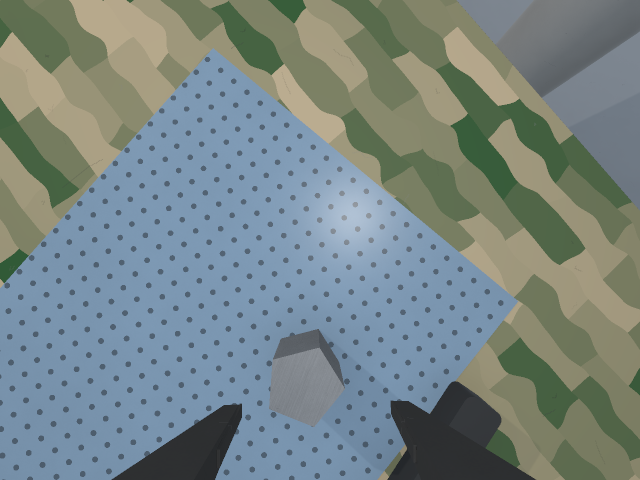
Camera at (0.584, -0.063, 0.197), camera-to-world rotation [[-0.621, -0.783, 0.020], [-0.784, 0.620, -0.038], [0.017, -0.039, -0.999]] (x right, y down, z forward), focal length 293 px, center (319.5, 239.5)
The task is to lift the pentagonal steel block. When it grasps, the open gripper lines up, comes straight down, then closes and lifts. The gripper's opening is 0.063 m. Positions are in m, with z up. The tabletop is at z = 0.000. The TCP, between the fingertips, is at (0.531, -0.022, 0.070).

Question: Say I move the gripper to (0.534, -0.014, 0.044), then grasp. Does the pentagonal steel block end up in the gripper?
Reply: No

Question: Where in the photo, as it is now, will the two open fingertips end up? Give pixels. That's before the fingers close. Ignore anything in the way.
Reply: (237, 387) and (361, 385)

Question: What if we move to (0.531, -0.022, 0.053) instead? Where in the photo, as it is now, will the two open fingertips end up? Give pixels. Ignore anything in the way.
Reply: (250, 391) and (381, 388)
